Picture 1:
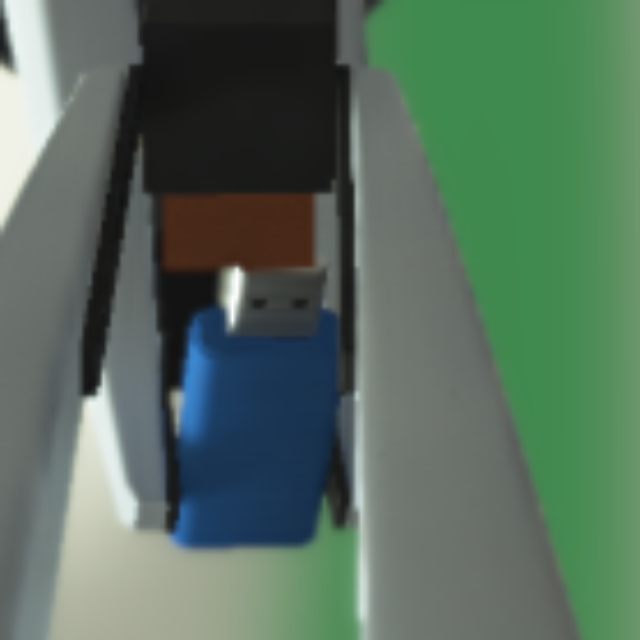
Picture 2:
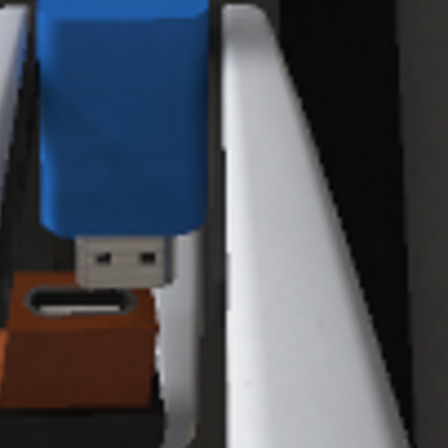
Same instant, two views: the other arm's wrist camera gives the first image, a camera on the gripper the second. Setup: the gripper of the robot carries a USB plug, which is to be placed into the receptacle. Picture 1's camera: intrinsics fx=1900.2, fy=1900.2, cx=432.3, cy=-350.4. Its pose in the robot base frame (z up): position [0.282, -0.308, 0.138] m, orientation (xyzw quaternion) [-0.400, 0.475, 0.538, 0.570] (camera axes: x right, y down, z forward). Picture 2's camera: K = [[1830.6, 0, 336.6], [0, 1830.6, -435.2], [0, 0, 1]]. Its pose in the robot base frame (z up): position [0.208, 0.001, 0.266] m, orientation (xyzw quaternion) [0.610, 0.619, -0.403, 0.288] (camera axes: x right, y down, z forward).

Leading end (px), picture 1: [282, 262]
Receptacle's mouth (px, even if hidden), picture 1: [241, 243]
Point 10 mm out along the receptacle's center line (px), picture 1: [241, 340]
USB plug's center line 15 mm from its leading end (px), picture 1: [260, 404]
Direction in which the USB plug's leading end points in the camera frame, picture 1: [0.16, -0.94, -0.30]
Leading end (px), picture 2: [125, 281]
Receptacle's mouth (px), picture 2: [81, 300]
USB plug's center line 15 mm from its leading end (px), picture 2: [125, 131]
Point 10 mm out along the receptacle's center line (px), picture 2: [94, 202]
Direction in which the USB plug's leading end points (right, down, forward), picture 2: [-0.03, 0.95, 0.31]
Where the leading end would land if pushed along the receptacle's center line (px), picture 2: [122, 302]
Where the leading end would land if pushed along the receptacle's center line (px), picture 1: [282, 240]

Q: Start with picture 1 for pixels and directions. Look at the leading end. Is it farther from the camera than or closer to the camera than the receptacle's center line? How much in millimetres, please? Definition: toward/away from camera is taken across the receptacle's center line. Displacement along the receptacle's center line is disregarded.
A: 0 mm

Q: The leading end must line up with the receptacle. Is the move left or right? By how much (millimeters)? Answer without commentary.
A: 4 mm left

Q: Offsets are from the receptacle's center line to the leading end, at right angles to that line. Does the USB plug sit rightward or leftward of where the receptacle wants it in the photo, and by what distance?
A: Rightward, 4 mm

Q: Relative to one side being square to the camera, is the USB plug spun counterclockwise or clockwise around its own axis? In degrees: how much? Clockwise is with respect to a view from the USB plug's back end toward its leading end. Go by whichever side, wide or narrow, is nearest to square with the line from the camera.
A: 12° clockwise

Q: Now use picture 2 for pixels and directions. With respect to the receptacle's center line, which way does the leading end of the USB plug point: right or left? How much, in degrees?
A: 7° right

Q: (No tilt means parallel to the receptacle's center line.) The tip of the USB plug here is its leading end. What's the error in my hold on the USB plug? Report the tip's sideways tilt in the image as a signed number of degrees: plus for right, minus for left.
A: 7°
